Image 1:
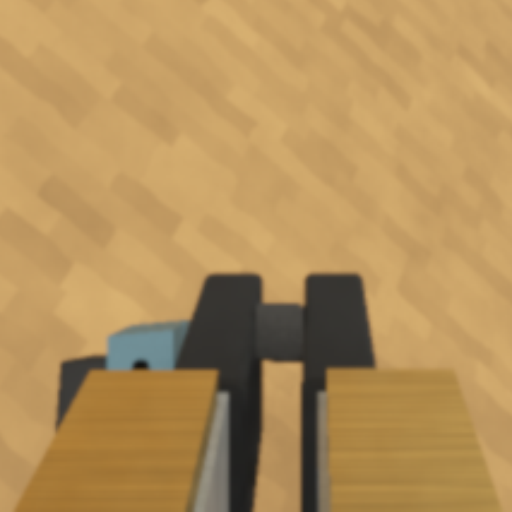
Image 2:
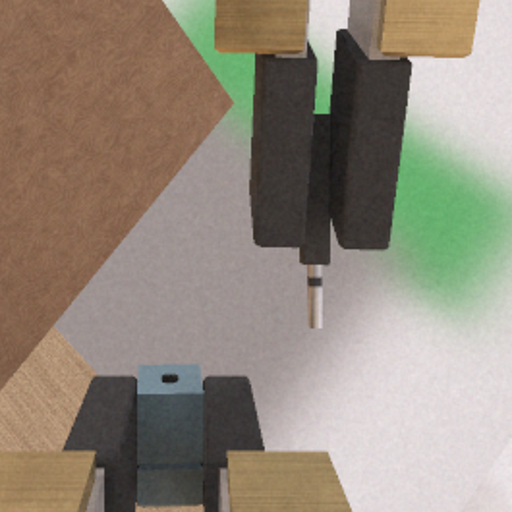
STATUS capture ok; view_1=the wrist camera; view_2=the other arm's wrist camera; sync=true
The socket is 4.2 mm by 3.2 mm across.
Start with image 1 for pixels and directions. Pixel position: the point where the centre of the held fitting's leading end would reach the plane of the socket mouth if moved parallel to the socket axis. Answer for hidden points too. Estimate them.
(294, 342)
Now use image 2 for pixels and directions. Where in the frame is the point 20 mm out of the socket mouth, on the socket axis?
(169, 283)
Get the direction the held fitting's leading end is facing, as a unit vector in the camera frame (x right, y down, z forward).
[-0.01, 1.00, -0.09]
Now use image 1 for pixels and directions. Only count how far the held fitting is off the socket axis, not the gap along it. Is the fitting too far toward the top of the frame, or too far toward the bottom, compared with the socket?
Too far toward the top
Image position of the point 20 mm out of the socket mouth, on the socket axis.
(117, 389)
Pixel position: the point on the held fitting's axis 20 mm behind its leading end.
(287, 341)
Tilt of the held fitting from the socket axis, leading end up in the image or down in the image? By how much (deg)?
9.6° down
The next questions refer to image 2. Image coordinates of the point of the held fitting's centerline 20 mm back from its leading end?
(314, 231)
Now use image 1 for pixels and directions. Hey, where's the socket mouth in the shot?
(140, 371)
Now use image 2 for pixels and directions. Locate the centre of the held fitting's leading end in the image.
(315, 326)
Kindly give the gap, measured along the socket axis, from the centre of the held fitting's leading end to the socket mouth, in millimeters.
9.4
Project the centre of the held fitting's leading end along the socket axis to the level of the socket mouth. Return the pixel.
(314, 369)
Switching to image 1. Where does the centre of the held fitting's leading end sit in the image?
(292, 348)
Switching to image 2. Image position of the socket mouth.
(169, 378)
